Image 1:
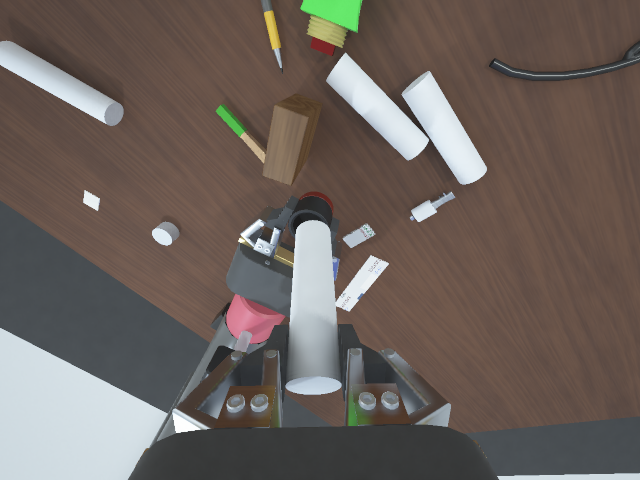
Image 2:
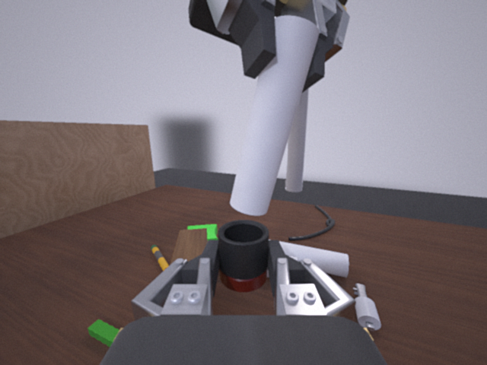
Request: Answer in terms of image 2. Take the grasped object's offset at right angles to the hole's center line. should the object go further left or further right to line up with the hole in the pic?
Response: further left
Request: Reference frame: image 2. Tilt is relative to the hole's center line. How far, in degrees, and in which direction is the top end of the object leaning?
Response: 13° to the right
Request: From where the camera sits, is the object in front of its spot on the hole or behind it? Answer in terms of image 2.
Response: behind
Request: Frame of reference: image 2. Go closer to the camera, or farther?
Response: Closer.
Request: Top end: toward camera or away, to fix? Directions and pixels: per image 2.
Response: away
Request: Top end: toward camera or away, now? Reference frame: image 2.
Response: toward
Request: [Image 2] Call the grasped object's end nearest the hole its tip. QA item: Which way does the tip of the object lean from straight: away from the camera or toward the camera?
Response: The tip leans 3° away from the camera.
